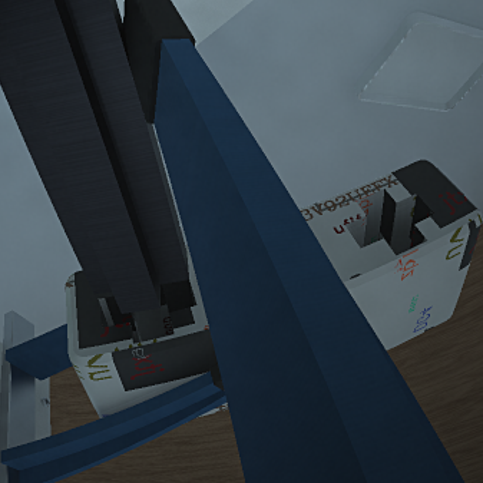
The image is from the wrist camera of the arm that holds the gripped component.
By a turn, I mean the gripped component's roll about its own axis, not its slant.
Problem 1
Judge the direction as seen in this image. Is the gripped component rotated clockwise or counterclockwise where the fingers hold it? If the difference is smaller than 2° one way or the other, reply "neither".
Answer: Clockwise
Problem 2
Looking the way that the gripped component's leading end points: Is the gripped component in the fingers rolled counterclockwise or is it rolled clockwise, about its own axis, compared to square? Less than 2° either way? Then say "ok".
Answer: Clockwise
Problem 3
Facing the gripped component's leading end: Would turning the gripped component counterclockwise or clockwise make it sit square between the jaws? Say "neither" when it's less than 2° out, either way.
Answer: Clockwise
